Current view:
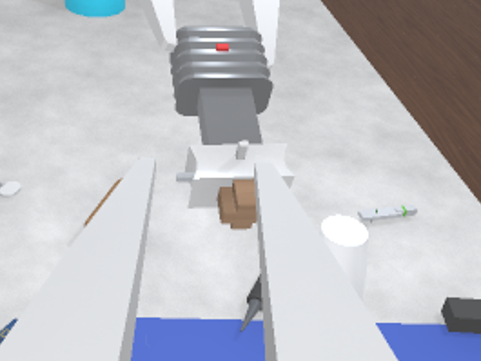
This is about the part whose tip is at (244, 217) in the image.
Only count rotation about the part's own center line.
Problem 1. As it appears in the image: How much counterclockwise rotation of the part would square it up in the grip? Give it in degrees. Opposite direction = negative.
-16.4
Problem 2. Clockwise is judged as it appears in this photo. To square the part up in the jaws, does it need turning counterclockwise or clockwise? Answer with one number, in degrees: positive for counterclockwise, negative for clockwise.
-16.4
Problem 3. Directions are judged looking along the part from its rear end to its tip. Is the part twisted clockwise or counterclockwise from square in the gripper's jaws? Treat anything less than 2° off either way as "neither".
clockwise
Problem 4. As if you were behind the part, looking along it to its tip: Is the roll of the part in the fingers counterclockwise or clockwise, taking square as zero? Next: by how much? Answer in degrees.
clockwise, 16.4°
